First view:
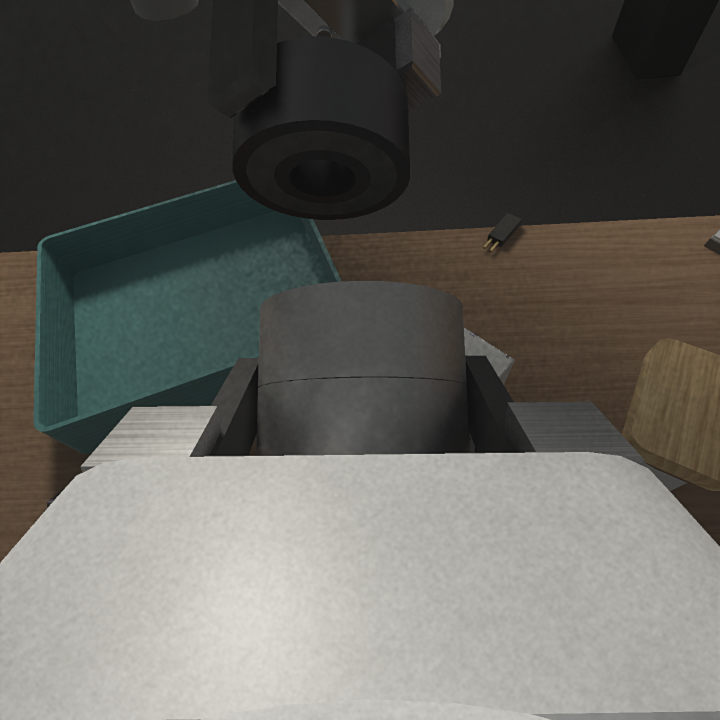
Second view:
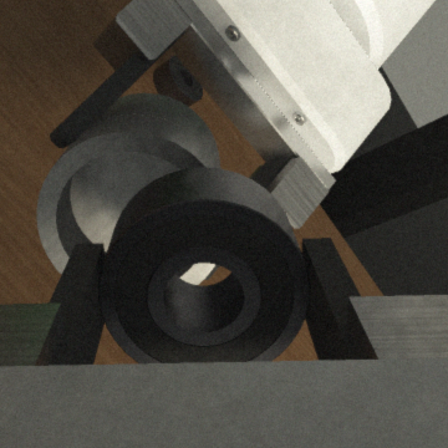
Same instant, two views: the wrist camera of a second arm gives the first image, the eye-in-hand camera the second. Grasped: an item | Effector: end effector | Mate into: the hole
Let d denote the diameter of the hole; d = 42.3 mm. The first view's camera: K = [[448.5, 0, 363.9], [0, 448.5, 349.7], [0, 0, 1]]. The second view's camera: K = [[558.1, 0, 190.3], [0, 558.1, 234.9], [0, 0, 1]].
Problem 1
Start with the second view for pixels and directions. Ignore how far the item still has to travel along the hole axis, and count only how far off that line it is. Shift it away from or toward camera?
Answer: Away

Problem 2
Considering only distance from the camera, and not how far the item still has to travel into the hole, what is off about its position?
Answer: It is too close to the camera

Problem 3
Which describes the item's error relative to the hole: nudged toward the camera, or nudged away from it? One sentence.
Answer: It's nudged toward the camera.

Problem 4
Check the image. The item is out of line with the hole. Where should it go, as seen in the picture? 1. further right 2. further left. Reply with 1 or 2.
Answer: 2

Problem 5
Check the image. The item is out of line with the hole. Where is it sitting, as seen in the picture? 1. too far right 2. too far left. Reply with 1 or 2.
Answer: 1
